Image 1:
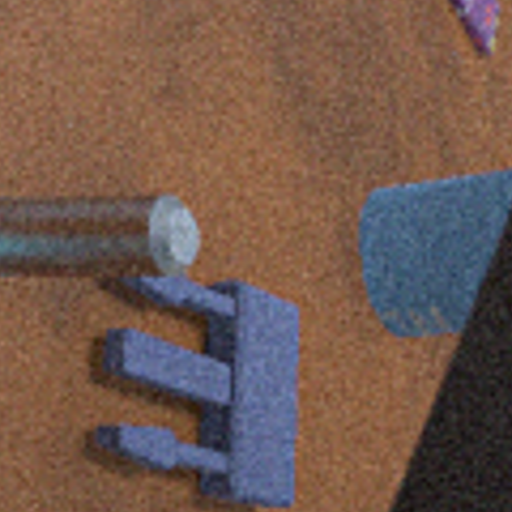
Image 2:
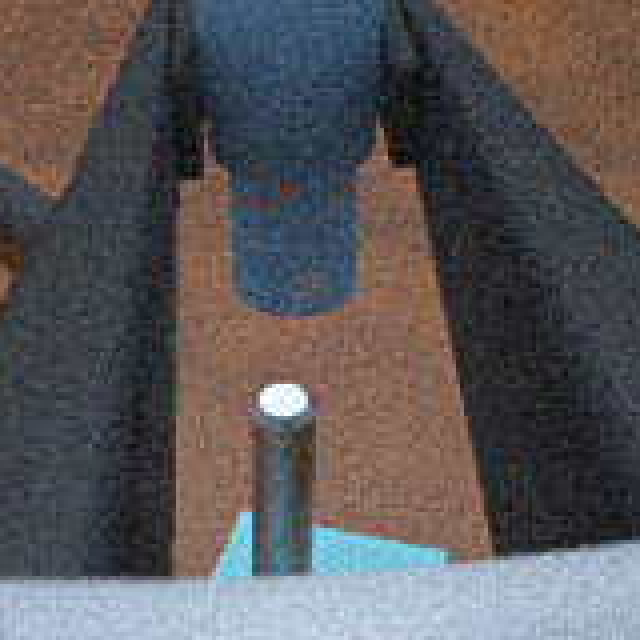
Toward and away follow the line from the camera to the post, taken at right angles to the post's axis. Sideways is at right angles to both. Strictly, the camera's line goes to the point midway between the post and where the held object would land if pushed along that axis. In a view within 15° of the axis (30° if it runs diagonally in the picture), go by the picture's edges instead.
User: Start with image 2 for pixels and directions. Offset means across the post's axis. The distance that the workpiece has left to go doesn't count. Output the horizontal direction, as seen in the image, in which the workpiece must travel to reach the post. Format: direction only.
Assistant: left
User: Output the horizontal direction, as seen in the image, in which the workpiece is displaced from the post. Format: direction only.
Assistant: right
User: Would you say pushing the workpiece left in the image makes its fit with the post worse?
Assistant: No
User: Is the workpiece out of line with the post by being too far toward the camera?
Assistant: Yes
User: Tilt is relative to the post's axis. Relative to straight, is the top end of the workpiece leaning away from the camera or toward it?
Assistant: It leans 5 degrees away from the camera.
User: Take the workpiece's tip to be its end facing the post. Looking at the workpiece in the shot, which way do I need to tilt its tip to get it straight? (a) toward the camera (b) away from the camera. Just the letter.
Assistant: b
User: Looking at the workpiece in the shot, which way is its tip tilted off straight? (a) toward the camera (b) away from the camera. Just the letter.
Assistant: a
